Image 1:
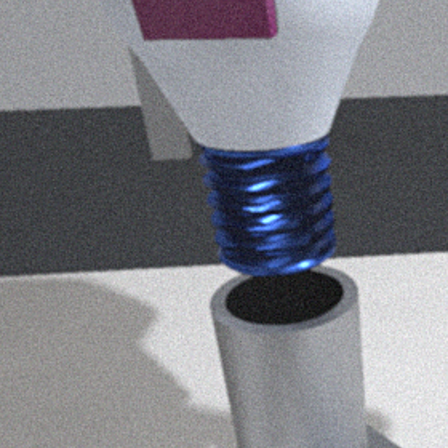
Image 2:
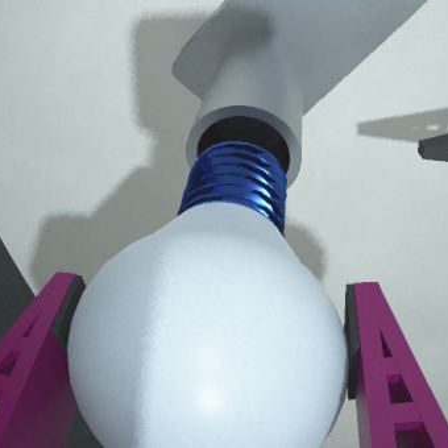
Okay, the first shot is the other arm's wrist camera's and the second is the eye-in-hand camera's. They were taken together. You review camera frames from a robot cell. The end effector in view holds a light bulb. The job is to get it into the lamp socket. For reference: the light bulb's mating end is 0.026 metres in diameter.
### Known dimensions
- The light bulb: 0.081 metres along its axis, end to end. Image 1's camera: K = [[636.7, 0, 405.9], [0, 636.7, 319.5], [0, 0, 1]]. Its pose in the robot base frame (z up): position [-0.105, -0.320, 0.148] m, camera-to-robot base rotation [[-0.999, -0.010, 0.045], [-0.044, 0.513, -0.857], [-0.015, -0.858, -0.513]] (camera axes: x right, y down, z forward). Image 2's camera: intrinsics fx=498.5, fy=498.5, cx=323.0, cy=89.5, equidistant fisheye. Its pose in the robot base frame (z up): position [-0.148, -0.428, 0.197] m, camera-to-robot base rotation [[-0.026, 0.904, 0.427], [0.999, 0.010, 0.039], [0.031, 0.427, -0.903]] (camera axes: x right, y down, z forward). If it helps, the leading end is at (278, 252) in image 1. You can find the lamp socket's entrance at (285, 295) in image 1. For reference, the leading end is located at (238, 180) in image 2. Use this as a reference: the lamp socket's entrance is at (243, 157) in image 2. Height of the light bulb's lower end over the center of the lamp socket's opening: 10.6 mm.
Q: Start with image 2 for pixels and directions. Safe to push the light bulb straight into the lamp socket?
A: Yes. It's lined up and straight, so push it straight in.
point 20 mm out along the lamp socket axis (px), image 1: (274, 211)
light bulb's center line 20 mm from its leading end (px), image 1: (266, 161)
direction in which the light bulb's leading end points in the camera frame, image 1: [0.01, 0.86, 0.52]
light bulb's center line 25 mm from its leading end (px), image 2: (227, 244)
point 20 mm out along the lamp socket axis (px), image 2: (234, 201)
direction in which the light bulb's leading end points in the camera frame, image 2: [-0.03, -0.43, 0.90]
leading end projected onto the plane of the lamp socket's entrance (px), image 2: (243, 158)
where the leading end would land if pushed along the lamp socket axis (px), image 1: (284, 295)

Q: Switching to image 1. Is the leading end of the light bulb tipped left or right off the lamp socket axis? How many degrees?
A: 0°
